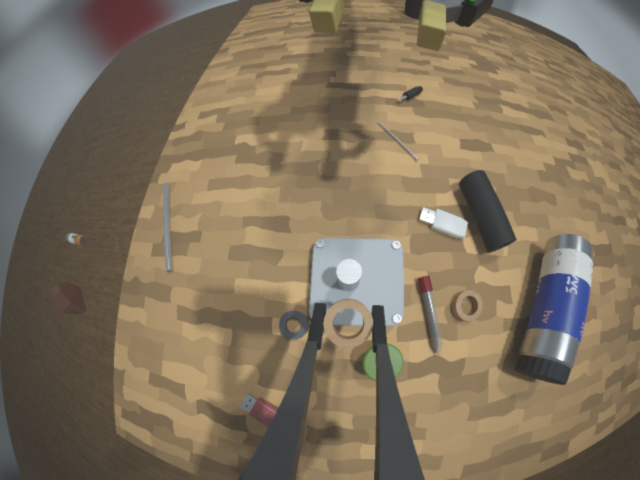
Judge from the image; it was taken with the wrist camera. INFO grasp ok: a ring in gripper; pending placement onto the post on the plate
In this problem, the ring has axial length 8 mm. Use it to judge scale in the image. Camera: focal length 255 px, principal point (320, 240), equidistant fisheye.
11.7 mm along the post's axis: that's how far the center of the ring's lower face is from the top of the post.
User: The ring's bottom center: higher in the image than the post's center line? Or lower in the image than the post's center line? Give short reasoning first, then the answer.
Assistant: Bottom at (348, 321), post at (349, 271)
Gap along the axis ≈ 11.7 mm
Pushed straight on, it lands at (348, 321)
Its miss has a component of 50.6 px down in the image
Scale that way ≈ 1.69 px/mm
Offset = 50.6 / 1.69 = 29.9 mm
So: lower
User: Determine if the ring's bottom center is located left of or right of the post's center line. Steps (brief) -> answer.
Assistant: Bottom at (348, 321), post at (349, 271)
Gap along the axis ≈ 11.7 mm
Pushed straight on, it lands at (348, 321)
Its miss has a component of 2.1 px left
Scale that way ≈ 1.71 px/mm
Offset = 2.1 / 1.71 = 1.2 mm
So: left
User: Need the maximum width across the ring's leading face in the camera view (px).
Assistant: 46 px
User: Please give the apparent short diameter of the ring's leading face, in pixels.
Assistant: 45 px
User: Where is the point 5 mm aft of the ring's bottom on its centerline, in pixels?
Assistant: (348, 322)
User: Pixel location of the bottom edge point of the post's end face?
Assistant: (349, 283)
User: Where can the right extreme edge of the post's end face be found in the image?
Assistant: (361, 270)
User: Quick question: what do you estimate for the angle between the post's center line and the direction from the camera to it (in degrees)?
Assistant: 12°
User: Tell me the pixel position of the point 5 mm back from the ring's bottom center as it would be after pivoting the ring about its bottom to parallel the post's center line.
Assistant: (348, 321)
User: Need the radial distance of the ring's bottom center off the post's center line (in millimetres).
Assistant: 30.0 mm
